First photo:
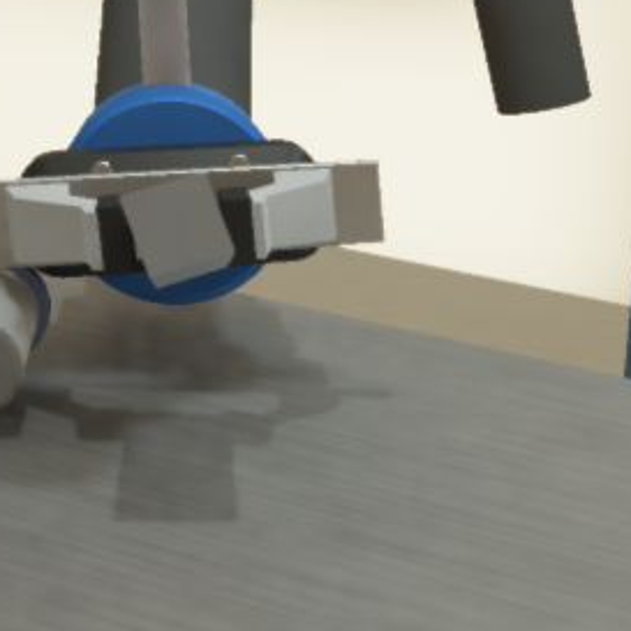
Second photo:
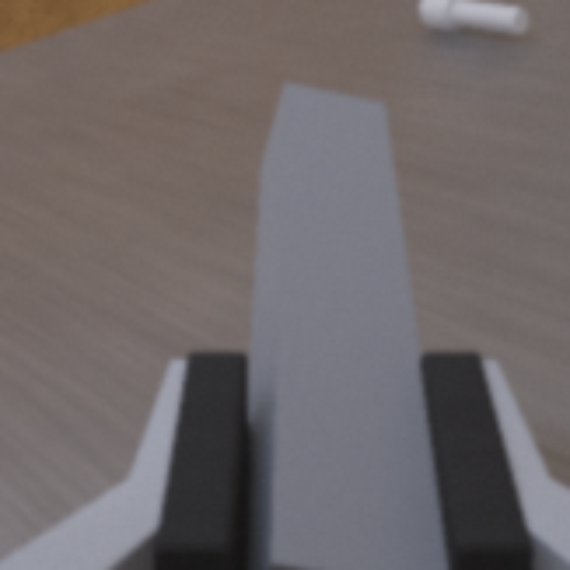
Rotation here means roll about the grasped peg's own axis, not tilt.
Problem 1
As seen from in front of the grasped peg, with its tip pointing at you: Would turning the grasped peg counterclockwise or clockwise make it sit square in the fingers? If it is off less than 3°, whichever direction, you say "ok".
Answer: clockwise
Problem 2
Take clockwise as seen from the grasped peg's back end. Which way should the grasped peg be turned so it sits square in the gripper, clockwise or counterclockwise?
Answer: counterclockwise
